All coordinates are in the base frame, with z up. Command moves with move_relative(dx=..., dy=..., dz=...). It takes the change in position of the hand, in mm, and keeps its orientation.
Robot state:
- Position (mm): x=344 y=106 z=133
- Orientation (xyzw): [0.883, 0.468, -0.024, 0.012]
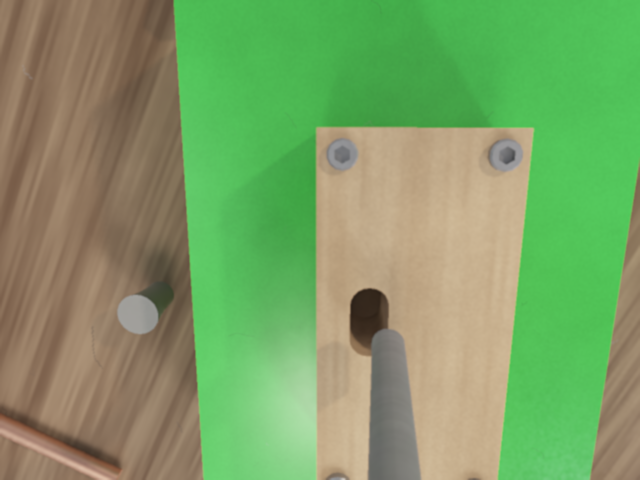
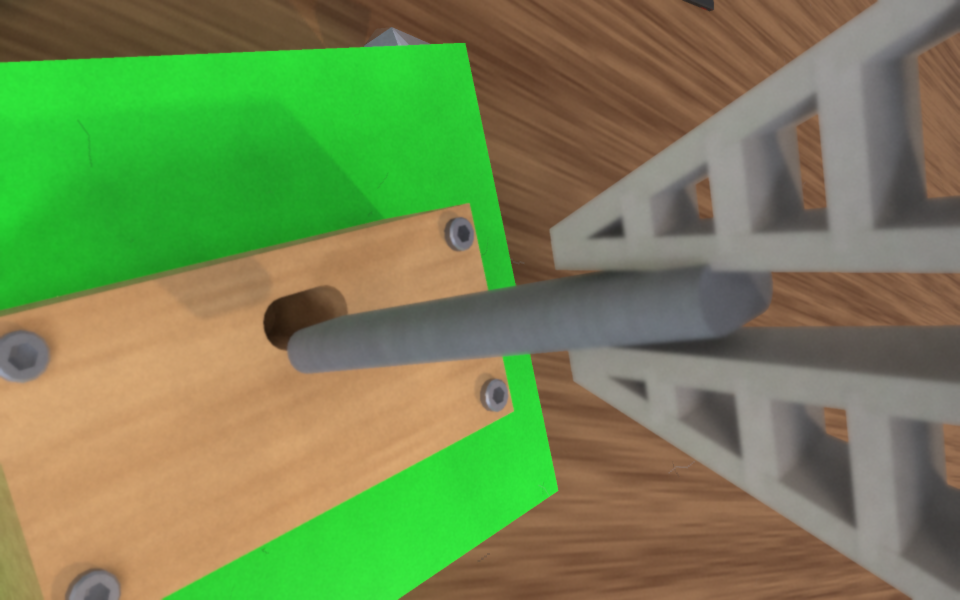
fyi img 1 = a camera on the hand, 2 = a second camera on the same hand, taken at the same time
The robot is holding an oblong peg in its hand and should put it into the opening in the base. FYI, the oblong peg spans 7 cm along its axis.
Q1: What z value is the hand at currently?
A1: 133 mm
